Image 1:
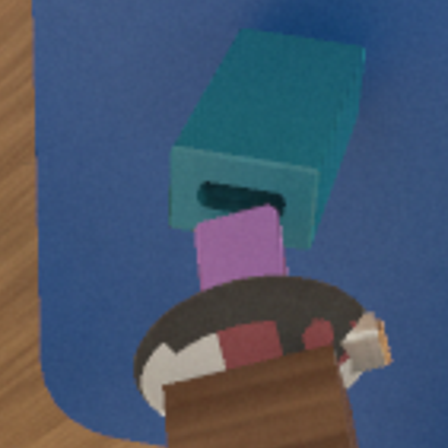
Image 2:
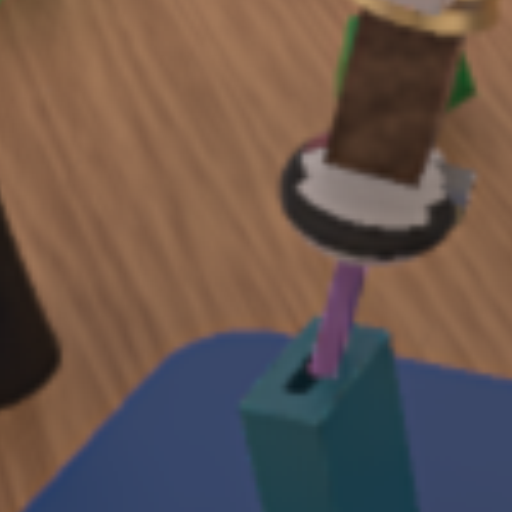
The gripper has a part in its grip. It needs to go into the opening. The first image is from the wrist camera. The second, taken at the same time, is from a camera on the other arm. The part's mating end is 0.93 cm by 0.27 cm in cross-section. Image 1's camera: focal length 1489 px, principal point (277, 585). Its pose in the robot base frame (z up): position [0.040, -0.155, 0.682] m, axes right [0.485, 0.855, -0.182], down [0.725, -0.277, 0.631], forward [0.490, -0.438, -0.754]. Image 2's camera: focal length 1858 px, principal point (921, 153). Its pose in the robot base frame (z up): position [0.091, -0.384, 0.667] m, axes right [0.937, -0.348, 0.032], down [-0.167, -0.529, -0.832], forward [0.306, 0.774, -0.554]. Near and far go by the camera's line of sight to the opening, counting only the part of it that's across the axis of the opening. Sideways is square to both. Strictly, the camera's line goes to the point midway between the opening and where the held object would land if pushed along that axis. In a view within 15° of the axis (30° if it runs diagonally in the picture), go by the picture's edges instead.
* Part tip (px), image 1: (236, 222)
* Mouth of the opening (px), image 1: (241, 200)
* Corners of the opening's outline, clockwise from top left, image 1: (198, 179), (286, 194), (283, 220), (196, 206)
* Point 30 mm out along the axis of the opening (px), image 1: (176, 340)
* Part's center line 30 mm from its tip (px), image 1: (262, 430)
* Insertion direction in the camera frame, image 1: [0.18, -0.63, 0.75]
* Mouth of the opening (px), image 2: (315, 365)
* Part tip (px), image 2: (328, 356)
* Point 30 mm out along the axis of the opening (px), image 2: (271, 133)
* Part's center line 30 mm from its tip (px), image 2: (394, 106)
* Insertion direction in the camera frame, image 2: [-0.03, 0.83, 0.55]
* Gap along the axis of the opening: 1.7 mm
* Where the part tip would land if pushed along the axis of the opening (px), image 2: (330, 368)
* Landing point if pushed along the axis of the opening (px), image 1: (239, 215)

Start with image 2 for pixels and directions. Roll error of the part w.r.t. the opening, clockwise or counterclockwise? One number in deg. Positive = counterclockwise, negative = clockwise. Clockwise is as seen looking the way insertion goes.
18

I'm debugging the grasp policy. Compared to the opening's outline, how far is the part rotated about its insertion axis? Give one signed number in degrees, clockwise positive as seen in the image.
-18°

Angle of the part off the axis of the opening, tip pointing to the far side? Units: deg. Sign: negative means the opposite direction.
-7

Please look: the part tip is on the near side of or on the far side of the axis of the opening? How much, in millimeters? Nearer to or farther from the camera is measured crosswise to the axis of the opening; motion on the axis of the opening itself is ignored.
Near side, 1.1 mm

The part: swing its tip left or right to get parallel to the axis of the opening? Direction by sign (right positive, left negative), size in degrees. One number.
21
